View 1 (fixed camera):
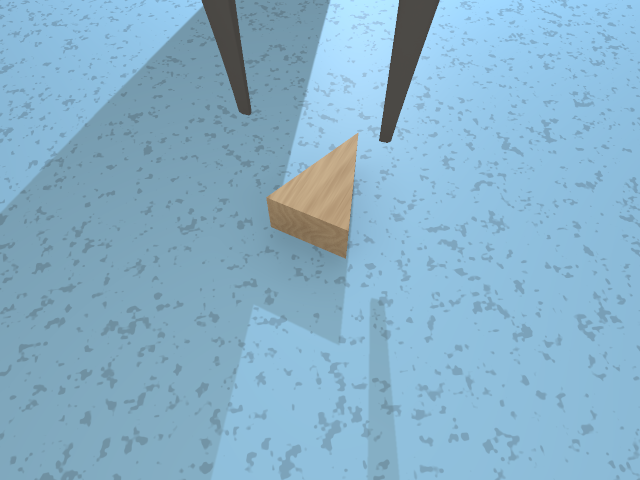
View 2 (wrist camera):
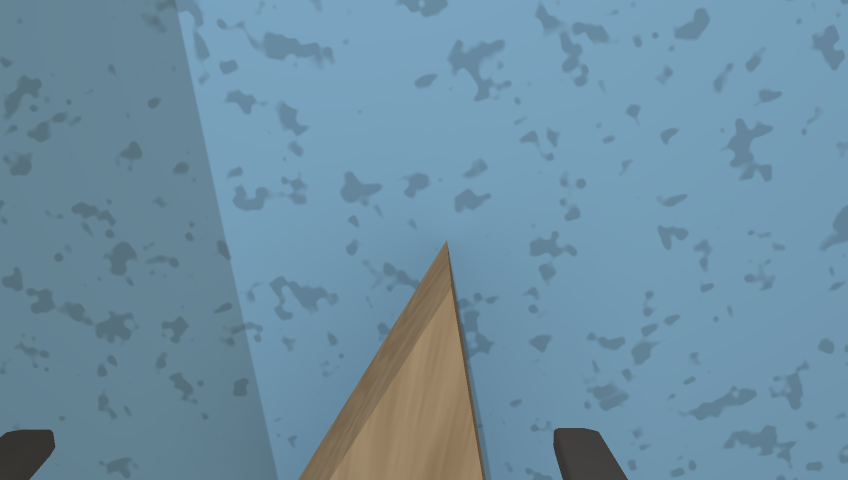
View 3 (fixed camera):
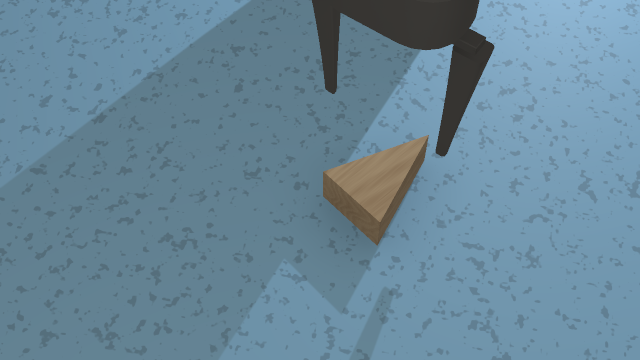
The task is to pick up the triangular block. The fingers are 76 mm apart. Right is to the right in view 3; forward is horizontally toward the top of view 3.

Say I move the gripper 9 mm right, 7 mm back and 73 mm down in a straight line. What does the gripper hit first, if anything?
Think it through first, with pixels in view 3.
Path of the gripper's tip: (384, 121) to (391, 193)
Height above the table: 45 mm to -28 mm
After 46 mm, a finger hits the table at (438, 195).
Answer: The table
